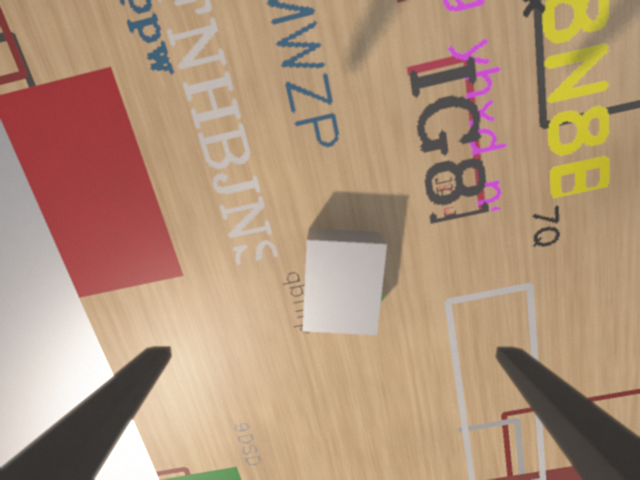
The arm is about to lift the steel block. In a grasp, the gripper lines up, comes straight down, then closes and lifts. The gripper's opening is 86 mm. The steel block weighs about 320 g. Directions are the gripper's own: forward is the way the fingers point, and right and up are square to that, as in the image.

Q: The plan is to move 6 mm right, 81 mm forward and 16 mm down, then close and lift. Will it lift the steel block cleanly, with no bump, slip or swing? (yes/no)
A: yes

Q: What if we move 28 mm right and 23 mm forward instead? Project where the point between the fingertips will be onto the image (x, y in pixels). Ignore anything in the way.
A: [418, 312]

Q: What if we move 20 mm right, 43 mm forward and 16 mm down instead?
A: [379, 325]

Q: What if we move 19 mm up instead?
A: [333, 286]

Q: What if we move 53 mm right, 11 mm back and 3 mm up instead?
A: [565, 367]

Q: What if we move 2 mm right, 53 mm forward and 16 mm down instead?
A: [335, 313]

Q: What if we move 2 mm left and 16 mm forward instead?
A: [323, 322]

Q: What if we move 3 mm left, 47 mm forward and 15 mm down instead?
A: [323, 317]

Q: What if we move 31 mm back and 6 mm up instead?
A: [338, 424]
